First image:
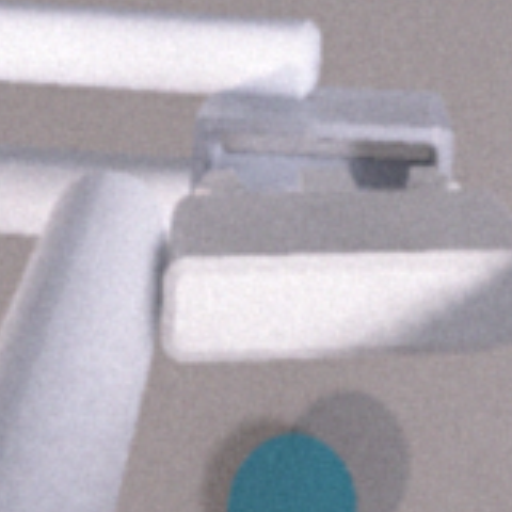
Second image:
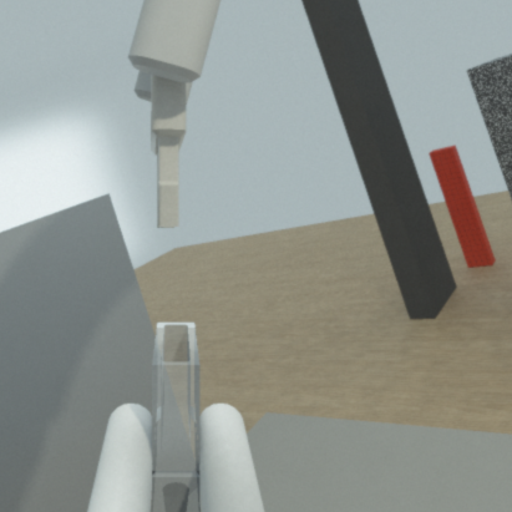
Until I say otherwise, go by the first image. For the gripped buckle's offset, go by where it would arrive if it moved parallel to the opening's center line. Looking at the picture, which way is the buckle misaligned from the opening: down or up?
Up
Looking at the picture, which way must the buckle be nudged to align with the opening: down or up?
Down
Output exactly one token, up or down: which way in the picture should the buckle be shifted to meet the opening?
down
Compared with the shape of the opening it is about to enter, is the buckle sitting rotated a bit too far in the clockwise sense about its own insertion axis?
No
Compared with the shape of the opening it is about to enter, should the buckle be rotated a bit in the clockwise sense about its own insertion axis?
Yes
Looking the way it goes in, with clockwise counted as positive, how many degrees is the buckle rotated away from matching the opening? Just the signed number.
-2.7
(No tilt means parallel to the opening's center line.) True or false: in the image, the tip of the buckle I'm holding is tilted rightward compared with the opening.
False
